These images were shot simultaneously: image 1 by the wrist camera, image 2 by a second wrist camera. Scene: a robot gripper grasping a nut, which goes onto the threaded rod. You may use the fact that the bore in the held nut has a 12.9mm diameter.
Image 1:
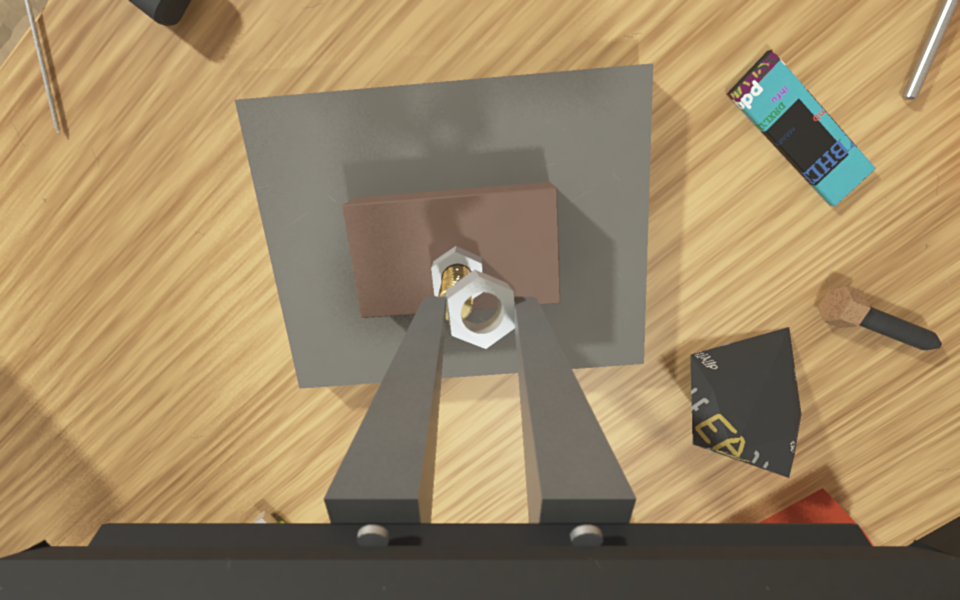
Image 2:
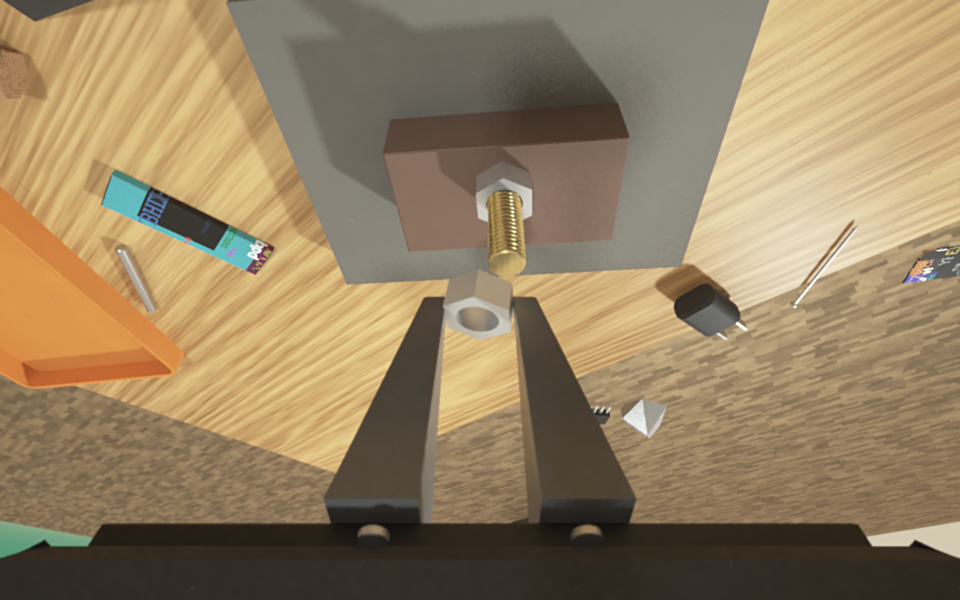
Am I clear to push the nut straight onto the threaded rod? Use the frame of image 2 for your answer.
No. Tilt the nut's rear end 8° to the right and 3° toward the viewer, pivoting on its leading end. Move the nut 8.0 mm to the right and 3.2 mm toward the viewer. Then guide it straight on.
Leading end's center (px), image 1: (477, 303)
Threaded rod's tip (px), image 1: (454, 305)
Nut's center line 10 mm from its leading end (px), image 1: (482, 313)
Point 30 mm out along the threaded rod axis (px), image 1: (448, 342)
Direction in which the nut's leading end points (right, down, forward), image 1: [-0.14, -0.27, 0.95]
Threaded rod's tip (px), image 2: (507, 264)
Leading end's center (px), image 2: (482, 292)
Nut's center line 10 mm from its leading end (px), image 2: (477, 319)
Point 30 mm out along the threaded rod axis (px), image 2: (511, 343)
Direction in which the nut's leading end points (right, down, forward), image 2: [0.14, -0.79, 0.59]
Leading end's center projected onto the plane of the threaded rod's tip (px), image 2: (482, 272)
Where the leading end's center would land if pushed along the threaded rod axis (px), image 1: (478, 295)

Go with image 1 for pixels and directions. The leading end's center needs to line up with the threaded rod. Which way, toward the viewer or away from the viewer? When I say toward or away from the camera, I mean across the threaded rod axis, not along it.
Away

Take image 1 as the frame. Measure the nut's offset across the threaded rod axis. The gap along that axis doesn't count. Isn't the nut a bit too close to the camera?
Yes

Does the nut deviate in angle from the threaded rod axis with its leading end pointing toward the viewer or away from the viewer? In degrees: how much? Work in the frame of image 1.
4° away
